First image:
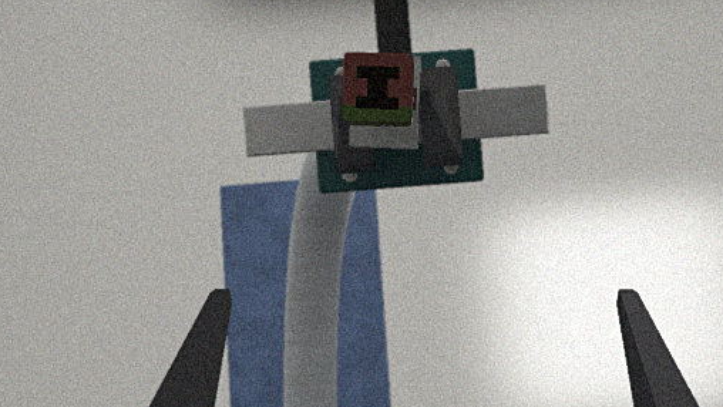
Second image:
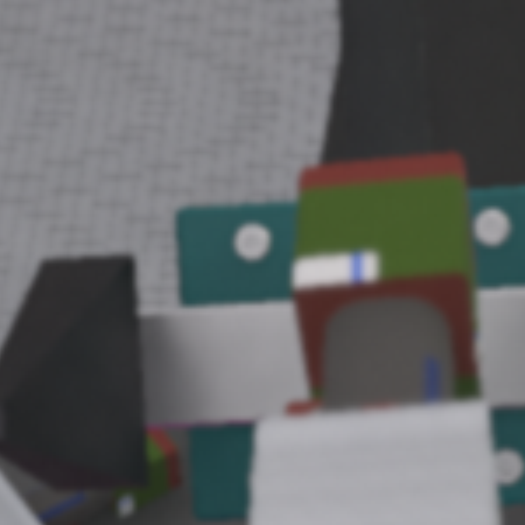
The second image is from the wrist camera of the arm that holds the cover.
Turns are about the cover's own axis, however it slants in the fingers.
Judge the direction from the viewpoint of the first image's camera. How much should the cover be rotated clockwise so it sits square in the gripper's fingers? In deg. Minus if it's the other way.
-6
